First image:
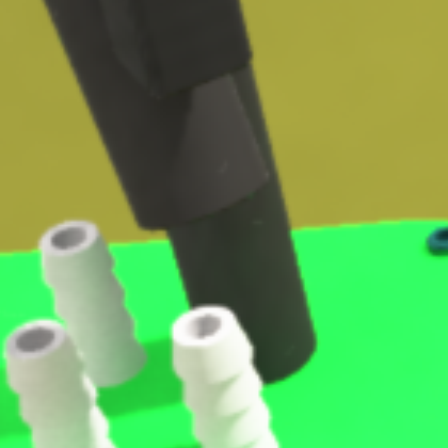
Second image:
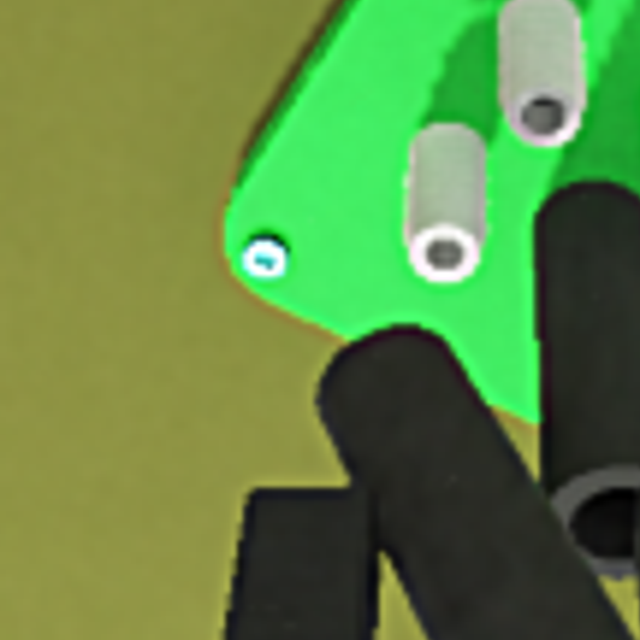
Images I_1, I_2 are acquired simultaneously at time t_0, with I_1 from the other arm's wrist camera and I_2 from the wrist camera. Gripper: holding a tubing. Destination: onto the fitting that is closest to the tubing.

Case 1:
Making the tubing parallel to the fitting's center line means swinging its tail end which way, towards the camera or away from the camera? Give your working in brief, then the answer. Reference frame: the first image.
If it were straight, the tubing would be seen about 58° from end-on
It's seen about 78° from end-on
Its tail end leans 78 - 58 = 20° away from the camera, so its leading end points towards the camera
Final answer: towards

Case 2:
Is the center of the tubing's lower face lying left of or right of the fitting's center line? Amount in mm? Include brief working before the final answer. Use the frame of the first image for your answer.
Leading end at [204, 203], fitting at [203, 326]
Gap along the axis ≈ 15.0 mm
Pushed straight on, it lands at [242, 340]
Its miss has a component of 33.6 px right
Scale that way ≈ 10.88 px/mm
Offset = 33.6 / 10.88 = 3.1 mm
Final answer: 3.1 mm right

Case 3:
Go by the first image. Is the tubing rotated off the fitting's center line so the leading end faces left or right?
right

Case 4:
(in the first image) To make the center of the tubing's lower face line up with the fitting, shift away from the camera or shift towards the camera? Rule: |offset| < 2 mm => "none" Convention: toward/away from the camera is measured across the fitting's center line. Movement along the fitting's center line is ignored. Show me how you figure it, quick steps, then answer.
The first image: leading end at [204, 203], fitting at [203, 326]
The second image: leading end at [387, 383], fitting at [444, 254]
Let g be the gap along the axis, d the offset away from the first image's camera, and s the offset to the right in the first image
s ≈ 3.1 mm
In the first image it looks 10.0 mm out along the axis: 0.81 g + 0.58 d - 0.01 s = 10.0
In the second image it looks -4.2 mm across the axis (right is positive): 0.98 d - 0.19 s = -4.2
Solving: g = 15.0 mm, d = -3.7 mm
Final answer: away
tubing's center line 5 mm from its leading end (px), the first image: [182, 148]
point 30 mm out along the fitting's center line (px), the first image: [118, 35]
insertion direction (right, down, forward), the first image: [0.13, 0.70, 0.70]
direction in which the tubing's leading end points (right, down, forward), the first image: [0.31, 0.85, 0.42]
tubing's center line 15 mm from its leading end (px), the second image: [452, 501]
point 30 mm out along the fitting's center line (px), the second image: [436, 494]
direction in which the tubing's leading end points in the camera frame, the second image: [-0.37, -0.48, 0.79]
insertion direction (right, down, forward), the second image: [-0.01, -0.54, 0.84]
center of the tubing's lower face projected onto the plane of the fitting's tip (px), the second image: [395, 274]

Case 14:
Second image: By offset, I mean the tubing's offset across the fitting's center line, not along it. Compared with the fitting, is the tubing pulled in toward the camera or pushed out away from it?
Pushed out

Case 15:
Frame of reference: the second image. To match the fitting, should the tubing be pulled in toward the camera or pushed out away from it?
Pulled in
